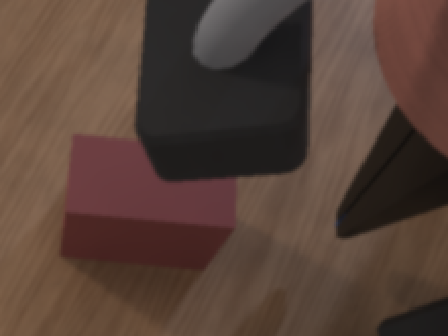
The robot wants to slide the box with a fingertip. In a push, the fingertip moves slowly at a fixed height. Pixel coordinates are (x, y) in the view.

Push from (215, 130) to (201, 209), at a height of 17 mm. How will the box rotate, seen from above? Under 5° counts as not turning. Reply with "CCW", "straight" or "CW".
CW
